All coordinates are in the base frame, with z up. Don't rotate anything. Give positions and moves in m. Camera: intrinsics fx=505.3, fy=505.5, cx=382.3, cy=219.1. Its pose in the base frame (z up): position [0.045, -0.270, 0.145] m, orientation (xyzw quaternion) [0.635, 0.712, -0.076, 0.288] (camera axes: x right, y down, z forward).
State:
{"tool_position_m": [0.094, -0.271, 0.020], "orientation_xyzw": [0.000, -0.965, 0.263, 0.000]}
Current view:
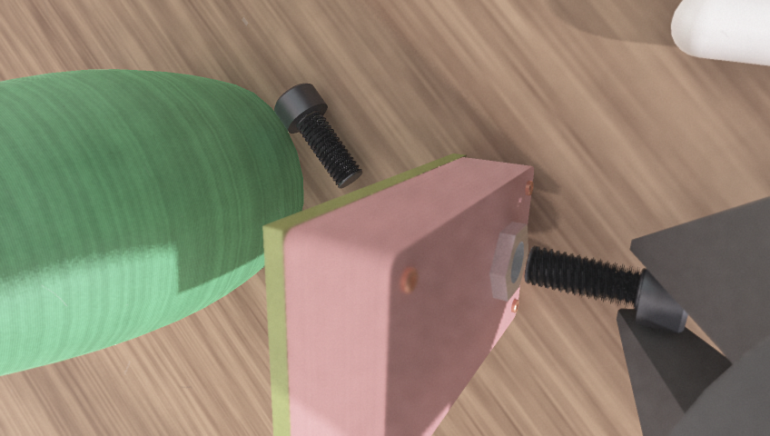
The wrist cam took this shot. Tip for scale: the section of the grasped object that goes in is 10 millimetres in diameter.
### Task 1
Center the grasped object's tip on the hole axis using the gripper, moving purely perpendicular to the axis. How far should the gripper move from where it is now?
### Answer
[0.000, 0.000, 0.000]
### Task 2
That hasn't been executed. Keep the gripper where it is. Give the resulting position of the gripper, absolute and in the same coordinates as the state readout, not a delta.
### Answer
[0.094, -0.271, 0.020]
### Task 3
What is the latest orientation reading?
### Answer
[0.000, -0.965, 0.263, 0.000]
